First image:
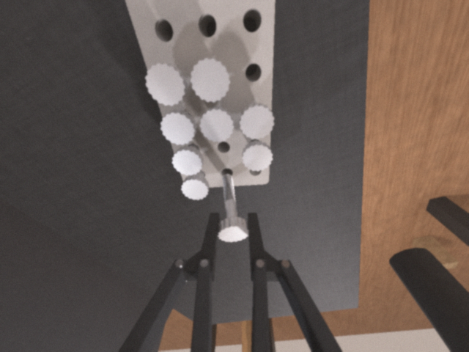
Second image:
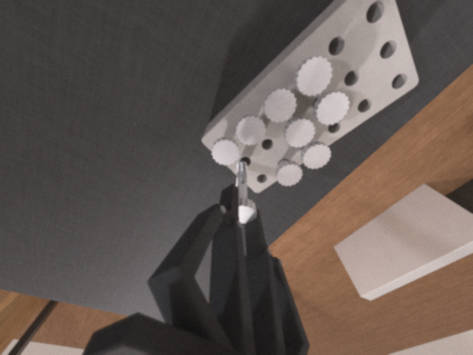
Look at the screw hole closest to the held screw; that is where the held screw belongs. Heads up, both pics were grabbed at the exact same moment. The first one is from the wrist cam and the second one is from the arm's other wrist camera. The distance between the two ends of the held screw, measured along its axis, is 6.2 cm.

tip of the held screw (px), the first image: (227, 177)
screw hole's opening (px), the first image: (227, 172)
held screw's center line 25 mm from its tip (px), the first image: (229, 196)
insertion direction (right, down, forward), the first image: [0.01, -0.58, 0.81]
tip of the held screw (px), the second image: (242, 164)
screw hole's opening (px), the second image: (245, 161)
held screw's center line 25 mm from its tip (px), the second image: (241, 182)
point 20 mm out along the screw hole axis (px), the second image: (246, 171)
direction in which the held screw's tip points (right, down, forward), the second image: [0.04, -0.69, 0.73]
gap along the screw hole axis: 2 mm
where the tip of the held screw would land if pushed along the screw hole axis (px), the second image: (242, 164)
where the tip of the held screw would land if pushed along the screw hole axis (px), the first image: (227, 176)
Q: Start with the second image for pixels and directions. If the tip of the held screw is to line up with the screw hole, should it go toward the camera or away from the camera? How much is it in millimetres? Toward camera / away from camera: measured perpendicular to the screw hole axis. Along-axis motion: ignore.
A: 2 mm toward
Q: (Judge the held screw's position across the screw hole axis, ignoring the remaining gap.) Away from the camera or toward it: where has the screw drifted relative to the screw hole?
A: Away from it
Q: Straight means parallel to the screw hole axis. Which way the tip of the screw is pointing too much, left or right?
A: It points too much to the right.
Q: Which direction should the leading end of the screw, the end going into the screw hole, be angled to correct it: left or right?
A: left
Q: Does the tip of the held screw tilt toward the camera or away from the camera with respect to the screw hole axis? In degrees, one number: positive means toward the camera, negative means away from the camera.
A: 11
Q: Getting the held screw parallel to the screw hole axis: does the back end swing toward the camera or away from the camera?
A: toward
